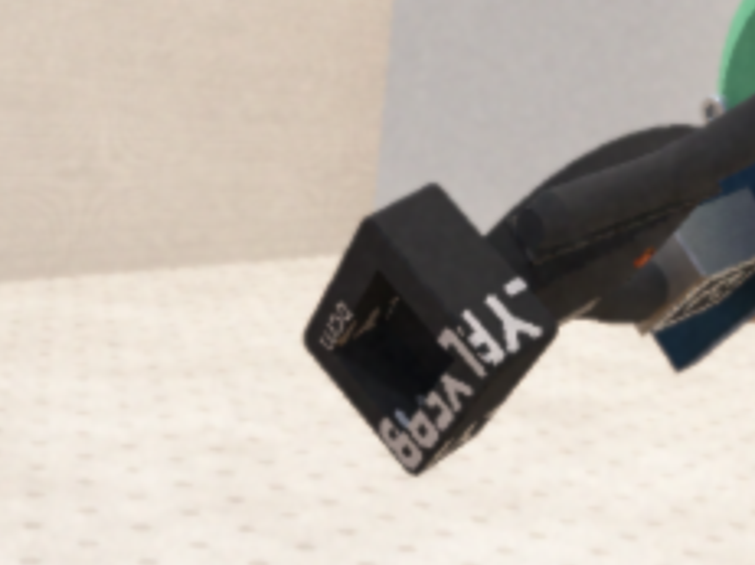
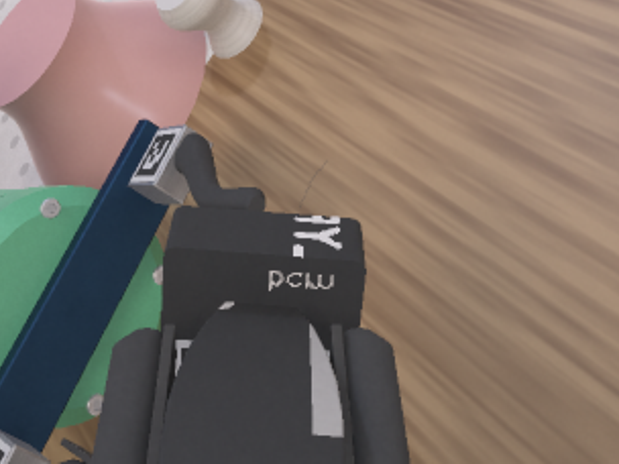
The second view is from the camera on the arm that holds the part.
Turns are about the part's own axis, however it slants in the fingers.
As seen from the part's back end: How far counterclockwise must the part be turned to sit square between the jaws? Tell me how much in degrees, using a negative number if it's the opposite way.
3.8
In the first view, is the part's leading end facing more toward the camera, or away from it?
toward
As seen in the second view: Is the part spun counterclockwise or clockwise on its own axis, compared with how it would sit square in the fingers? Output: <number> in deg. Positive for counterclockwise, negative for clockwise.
-3.8
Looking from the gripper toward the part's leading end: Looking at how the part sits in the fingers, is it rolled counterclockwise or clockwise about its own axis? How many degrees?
clockwise, 3.8°
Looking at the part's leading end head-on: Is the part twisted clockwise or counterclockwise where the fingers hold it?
counterclockwise
